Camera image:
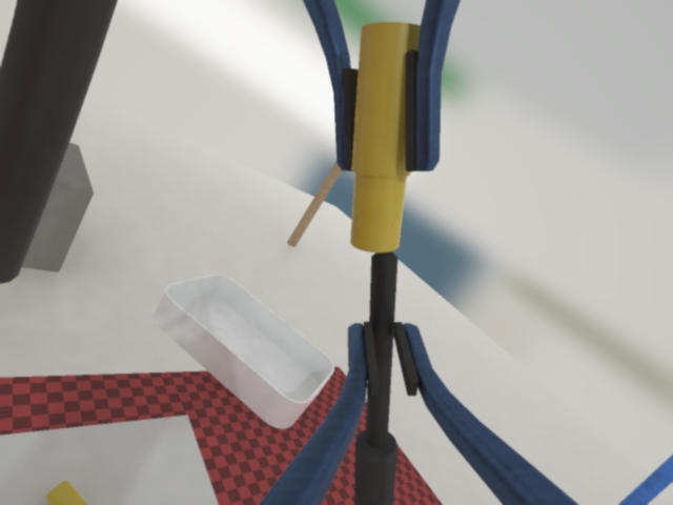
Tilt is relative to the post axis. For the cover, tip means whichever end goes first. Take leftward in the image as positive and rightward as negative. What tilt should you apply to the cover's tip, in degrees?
-3.1°

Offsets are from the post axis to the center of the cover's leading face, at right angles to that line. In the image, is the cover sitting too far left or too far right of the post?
Left

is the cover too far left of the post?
yes

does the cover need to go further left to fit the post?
no

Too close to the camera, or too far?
Too far.

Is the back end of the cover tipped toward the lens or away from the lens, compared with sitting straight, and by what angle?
Toward the lens, 1.7°
